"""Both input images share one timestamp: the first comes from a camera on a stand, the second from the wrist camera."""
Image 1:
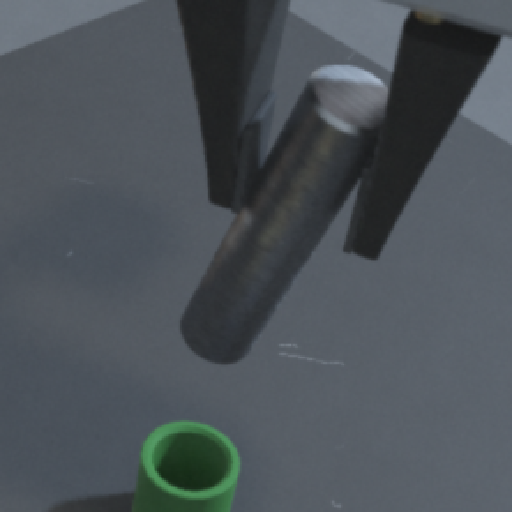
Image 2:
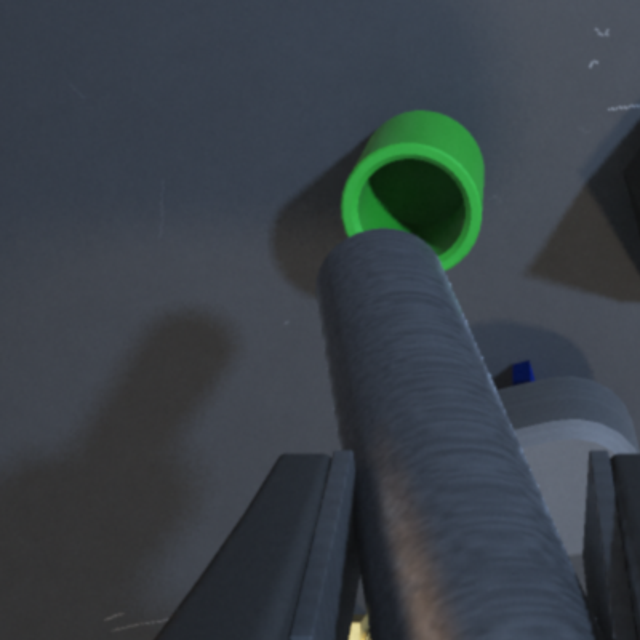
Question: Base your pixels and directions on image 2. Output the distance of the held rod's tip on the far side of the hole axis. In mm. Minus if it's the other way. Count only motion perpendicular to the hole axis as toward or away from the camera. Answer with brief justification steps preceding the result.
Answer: Image 2: tip at x=380, y=284, hole at x=411, y=213
Image 1: tip at x=215, y=334, hole at x=190, y=458
Let g be the gap along the axis, d the offset away from image 2's camera, and s the offset to the right in image 2
s ≈ -1.4 mm
In image 2 it looks 10.8 mm out along the axis: 0.31 g + 0.95 d + 0.01 s = 10.8
In image 1 it looks 29.8 mm out along the axis: 0.65 g - 0.64 d - 0.42 s = 29.8
Solving: g = 42.5 mm, d = -2.5 mm
Answer: -2.5
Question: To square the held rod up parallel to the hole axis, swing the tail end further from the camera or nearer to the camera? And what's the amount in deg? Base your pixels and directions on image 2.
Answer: 0°
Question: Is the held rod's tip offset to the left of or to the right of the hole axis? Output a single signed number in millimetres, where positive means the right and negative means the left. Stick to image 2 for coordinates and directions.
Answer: -1.4
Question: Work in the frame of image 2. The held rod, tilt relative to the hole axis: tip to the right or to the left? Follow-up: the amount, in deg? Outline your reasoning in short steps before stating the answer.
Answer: Tip at x=380, y=284
50 mm back along its center line: x=447, y=514
If it were straight, that would be at x=316, y=486
The difference has a component of 135.0 px to the right
At about 10.62 px/mm, that's 135.0 / 10.62 = 12.7 mm
Its tail end leans asin(12.7 / 50) = 15° that way, so its tip points to the left
Answer: left, 15°
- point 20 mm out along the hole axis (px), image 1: x=200, y=406
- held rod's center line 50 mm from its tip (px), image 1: x=292, y=202
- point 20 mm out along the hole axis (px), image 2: x=400, y=250
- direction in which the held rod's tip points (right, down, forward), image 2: [-0.24, -0.49, 0.84]
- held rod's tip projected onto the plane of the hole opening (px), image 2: x=407, y=197
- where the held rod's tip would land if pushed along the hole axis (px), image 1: x=193, y=449
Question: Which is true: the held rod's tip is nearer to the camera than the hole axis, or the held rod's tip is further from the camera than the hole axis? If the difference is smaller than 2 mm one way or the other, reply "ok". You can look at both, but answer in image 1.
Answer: further
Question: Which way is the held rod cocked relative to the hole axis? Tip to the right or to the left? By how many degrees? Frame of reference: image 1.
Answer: left, 12°
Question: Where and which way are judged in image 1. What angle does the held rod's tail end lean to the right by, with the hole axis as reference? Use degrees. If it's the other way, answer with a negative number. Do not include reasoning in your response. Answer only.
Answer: 12
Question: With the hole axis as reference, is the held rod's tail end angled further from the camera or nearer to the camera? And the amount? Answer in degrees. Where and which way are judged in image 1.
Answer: nearer, 9°
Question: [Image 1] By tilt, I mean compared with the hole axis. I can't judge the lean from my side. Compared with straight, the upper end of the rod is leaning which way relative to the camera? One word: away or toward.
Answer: toward
